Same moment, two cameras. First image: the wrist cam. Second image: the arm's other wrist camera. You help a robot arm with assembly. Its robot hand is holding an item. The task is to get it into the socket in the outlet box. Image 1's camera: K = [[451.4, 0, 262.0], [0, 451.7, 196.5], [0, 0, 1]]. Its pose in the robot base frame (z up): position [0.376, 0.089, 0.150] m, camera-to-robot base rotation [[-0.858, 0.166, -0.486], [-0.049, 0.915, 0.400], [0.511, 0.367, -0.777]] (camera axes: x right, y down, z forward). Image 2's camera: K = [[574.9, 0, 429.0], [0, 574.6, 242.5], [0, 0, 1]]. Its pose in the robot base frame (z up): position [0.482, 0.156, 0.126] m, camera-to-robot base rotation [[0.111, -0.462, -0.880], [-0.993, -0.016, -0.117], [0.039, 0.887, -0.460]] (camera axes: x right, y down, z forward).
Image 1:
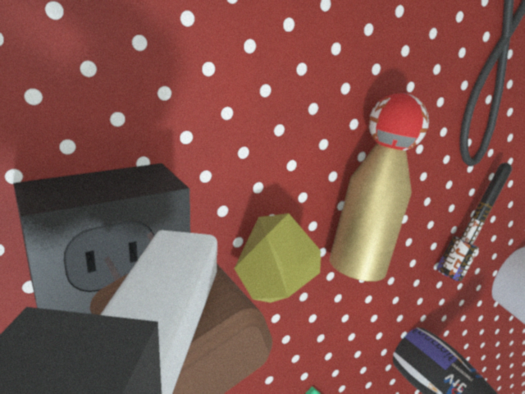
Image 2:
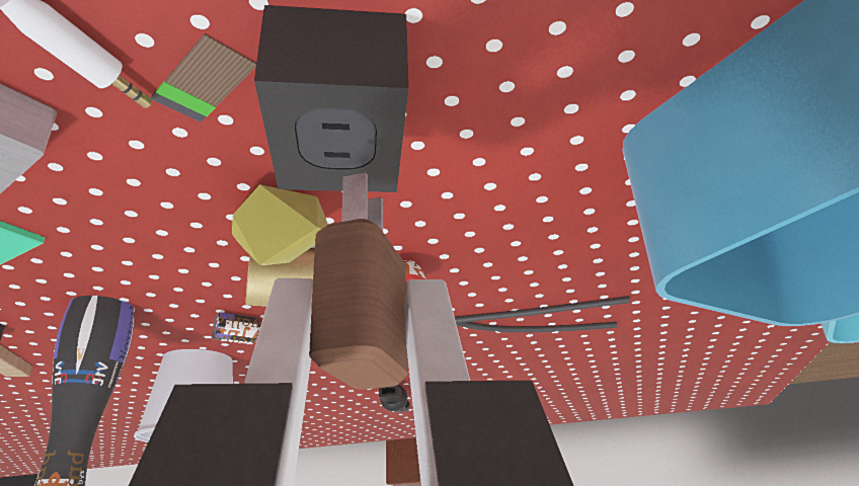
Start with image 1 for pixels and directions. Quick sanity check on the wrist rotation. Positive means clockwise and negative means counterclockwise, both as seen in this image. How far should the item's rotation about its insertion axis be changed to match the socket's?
20°
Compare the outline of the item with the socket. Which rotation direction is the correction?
Clockwise
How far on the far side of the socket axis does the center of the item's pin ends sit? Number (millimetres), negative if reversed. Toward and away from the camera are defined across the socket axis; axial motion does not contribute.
-6.2
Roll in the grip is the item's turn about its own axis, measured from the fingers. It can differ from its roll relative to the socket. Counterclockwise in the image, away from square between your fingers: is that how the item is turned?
Yes
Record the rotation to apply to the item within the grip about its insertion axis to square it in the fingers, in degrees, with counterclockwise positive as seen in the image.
-20°
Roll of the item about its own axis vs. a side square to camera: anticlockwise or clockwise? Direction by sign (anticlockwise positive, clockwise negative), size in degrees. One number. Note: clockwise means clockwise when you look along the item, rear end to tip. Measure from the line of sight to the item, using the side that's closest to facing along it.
-2
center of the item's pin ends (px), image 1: (132, 253)
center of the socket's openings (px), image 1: (112, 256)
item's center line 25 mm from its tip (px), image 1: (162, 301)
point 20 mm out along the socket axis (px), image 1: (131, 291)
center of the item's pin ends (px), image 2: (363, 187)
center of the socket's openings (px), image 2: (336, 141)
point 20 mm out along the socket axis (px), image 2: (333, 202)
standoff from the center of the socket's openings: 13.2 mm
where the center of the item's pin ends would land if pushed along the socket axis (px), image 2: (364, 148)
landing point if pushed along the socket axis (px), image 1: (119, 232)
